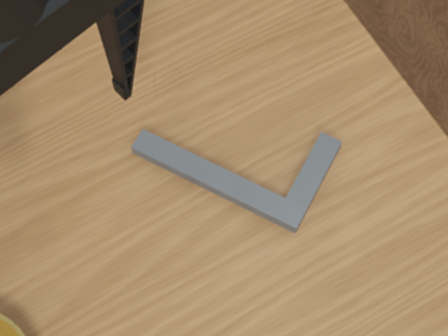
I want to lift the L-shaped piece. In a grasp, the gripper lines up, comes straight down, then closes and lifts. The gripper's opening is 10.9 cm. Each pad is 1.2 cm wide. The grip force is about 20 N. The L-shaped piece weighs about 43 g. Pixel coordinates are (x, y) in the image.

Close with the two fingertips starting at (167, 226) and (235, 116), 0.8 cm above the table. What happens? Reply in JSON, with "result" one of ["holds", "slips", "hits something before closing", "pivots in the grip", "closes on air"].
{"result": "holds"}
